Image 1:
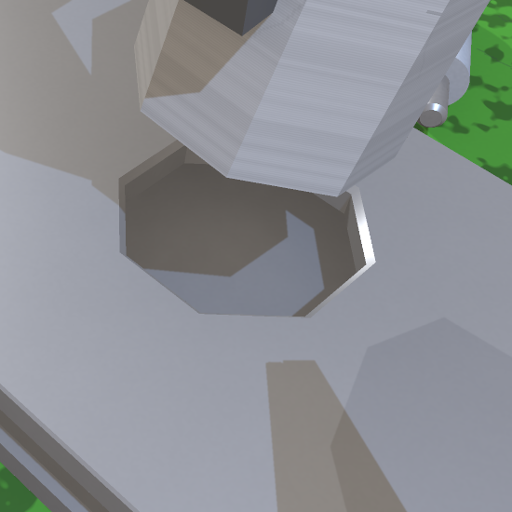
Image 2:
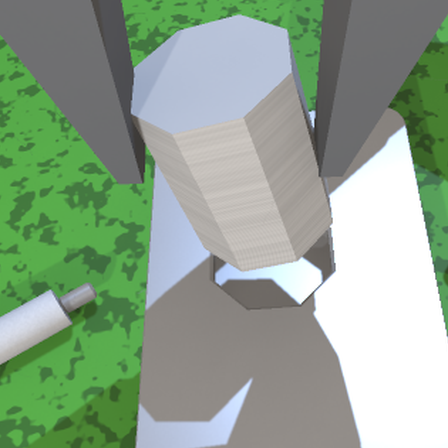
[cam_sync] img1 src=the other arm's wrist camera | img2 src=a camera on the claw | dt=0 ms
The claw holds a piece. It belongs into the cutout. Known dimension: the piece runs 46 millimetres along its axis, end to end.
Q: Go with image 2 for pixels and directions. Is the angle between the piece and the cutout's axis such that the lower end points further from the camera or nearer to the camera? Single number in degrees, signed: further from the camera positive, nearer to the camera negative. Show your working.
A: Lower end at (266, 215)
30 mm back along its center line: (232, 130)
If it were straight, that would be at (256, 135)
The difference has a component of 10.4 px further from the camera
At about 3.34 px/mm, that's 10.4 / 3.34 = 3.1 mm
Its rear end leans asin(3.1 / 30) = 6° that way, so its lower end points nearer to the camera
So: -6

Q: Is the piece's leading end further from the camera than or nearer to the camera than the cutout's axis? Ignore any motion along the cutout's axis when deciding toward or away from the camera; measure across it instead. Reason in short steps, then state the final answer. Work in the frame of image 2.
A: Image 2: lower end at (266, 215), cutout at (271, 253)
Image 1: lower end at (262, 101), cutout at (243, 219)
Let g be the gap along the axis, d the offset away from image 2's camera, and s the offset to the right in image 2
s ≈ 0.0 mm
In image 2 it looks 10.1 mm out along the axis: 0.54 g + 0.84 d = 10.1
In image 1 it looks 15.3 mm out along the axis: 0.71 g - 0.31 d - 0.63 s = 15.3
Solving: g = 20.9 mm, d = -1.4 mm
So: nearer

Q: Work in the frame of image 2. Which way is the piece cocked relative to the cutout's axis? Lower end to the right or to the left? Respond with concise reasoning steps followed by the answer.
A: Lower end at (266, 215)
30 mm back along its center line: (232, 130)
If it were straight, that would be at (256, 135)
The difference has a component of 23.2 px to the left
At about 4.51 px/mm, that's 23.2 / 4.51 = 5.1 mm
Its rear end leans asin(5.1 / 30) = 10° that way, so its lower end points to the right
So: right
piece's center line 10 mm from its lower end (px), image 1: (292, 35)
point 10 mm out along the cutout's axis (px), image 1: (255, 168)
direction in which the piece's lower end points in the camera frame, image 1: [-0.22, 0.64, 0.73]
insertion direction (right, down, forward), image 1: [-0.03, 0.61, 0.79]
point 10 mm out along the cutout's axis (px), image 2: (269, 234)
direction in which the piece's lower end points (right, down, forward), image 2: [0.24, 0.55, 0.80]
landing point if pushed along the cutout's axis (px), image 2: (272, 257)
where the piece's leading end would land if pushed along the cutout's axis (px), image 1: (235, 214)
